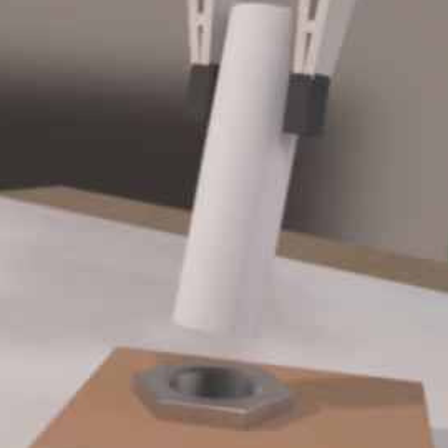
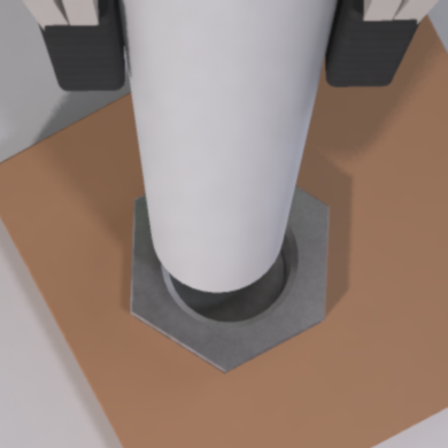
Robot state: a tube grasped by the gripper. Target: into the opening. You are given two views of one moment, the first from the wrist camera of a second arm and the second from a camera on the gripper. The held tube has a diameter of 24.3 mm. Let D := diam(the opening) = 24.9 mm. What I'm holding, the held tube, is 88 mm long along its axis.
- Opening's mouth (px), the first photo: (213, 382)
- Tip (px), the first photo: (215, 329)
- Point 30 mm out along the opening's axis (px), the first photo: (222, 275)
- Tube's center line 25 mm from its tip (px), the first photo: (232, 240)
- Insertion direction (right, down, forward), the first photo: [-0.08, 0.98, 0.18]
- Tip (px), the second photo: (217, 229)
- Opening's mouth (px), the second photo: (229, 259)
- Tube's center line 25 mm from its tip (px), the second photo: (220, 165)
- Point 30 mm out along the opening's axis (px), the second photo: (237, 228)
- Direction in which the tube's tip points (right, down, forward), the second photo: [0.02, 0.17, 0.98]
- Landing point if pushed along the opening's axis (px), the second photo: (215, 243)
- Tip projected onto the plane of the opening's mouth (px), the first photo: (212, 377)

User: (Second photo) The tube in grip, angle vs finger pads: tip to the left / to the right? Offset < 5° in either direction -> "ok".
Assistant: ok

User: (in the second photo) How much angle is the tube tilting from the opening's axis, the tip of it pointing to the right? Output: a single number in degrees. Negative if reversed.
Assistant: 1

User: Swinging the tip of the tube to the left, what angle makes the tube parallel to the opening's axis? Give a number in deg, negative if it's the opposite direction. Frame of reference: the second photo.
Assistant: 1

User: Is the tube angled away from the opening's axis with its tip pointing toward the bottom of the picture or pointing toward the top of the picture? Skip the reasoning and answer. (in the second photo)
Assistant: Down

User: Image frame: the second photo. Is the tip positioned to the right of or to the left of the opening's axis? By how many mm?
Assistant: 2.8 mm left

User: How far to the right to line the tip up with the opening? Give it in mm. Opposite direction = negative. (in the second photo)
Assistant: 2.8

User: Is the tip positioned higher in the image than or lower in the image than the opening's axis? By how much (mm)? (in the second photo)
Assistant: 3.2 mm higher

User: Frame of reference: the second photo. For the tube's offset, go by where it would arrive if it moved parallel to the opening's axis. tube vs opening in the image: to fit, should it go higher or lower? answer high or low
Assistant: low

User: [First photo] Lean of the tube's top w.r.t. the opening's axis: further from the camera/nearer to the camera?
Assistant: Further

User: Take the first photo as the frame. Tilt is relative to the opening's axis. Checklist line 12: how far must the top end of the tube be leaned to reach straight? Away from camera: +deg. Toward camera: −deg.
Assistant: -10°

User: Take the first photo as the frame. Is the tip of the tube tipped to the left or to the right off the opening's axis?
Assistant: Left

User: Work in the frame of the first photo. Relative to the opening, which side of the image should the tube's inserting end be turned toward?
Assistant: Right
